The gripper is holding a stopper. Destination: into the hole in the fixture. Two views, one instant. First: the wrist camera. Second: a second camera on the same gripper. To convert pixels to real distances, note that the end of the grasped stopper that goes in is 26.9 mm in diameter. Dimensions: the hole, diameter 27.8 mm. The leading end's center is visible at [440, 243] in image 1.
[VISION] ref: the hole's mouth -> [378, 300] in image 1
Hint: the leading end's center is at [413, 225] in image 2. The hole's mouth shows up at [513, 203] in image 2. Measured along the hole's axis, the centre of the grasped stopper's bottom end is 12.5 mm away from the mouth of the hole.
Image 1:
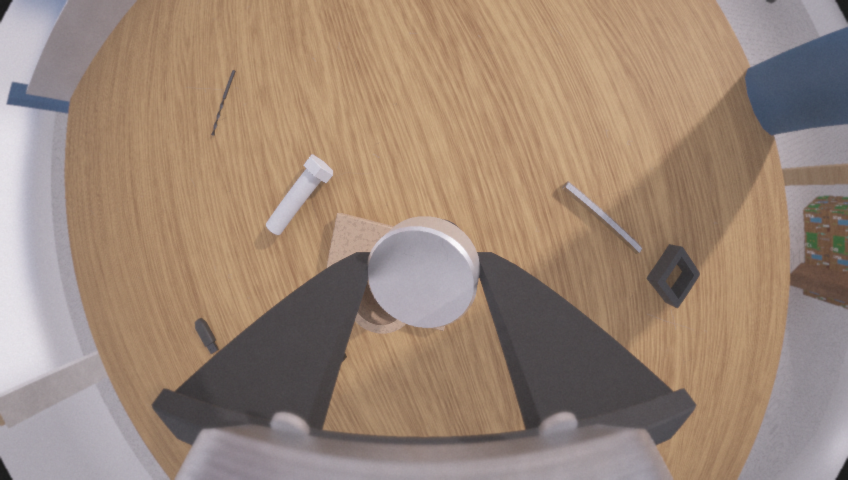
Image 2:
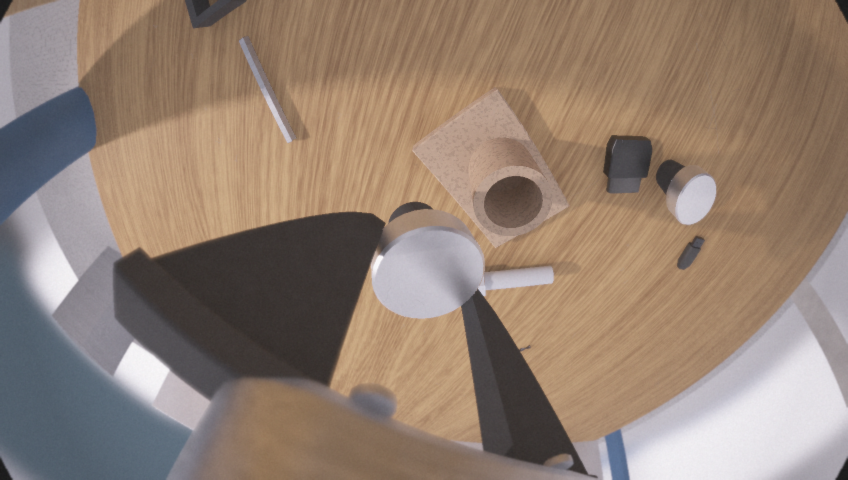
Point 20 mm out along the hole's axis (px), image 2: [522, 228]
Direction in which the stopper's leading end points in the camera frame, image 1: [0.24, -0.33, 0.91]
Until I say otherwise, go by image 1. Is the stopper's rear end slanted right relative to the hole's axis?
No
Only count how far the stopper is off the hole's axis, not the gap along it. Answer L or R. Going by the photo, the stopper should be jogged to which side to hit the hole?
L
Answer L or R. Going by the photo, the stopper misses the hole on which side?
R
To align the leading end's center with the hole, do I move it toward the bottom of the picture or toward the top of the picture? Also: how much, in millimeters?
31.3 mm down
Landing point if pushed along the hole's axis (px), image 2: [416, 209]
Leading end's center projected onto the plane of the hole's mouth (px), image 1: [442, 240]
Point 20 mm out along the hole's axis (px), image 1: [366, 313]
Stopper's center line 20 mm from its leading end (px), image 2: [421, 250]
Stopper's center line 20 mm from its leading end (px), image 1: [430, 261]
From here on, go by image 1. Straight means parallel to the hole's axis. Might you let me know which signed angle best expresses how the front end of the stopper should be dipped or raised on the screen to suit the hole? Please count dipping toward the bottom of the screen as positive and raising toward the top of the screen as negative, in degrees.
+14°
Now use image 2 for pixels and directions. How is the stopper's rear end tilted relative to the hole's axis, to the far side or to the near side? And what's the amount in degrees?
5° to the near side
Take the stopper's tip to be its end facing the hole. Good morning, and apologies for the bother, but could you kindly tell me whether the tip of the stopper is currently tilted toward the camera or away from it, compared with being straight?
Away
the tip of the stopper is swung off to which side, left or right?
left
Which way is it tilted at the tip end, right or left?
left
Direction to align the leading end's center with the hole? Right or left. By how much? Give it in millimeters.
44.9 mm right
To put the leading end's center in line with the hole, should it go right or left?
Right
